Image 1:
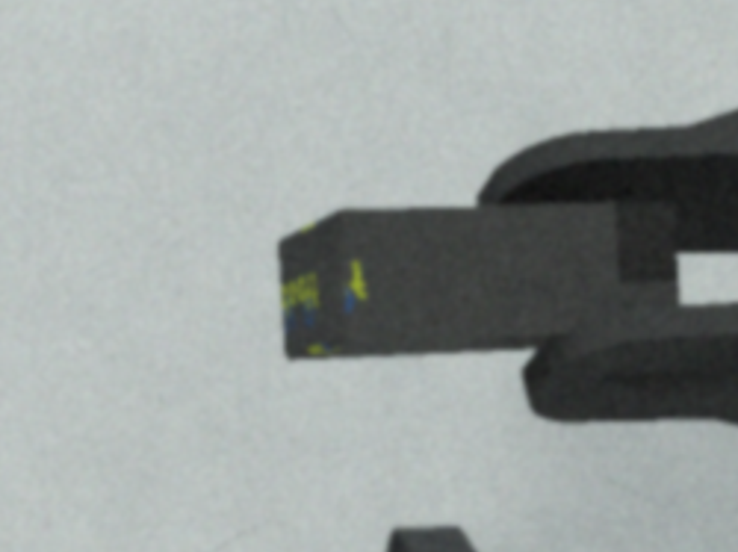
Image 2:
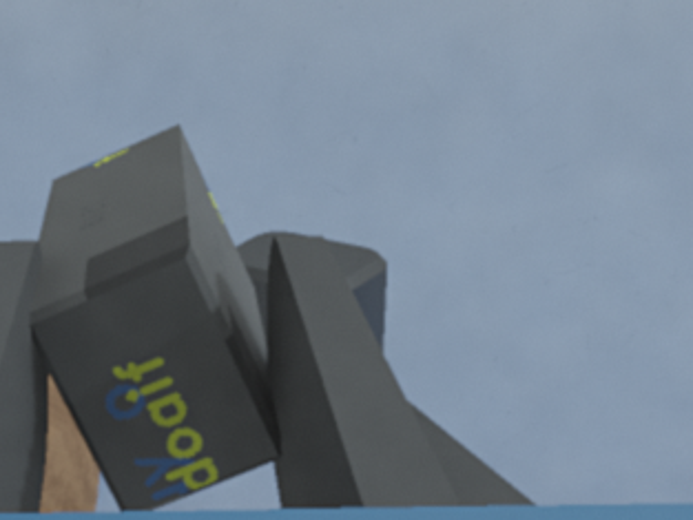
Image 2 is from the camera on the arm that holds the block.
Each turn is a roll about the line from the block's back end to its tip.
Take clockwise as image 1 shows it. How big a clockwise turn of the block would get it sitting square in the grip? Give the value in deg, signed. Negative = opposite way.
-23.4

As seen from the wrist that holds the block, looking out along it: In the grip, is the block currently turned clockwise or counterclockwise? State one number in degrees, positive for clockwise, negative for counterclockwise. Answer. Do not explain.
-23.4

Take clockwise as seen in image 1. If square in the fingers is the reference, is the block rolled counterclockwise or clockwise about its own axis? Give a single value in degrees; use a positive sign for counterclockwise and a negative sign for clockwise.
-23.4

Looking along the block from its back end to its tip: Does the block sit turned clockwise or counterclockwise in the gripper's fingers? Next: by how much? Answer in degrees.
23.4° counterclockwise
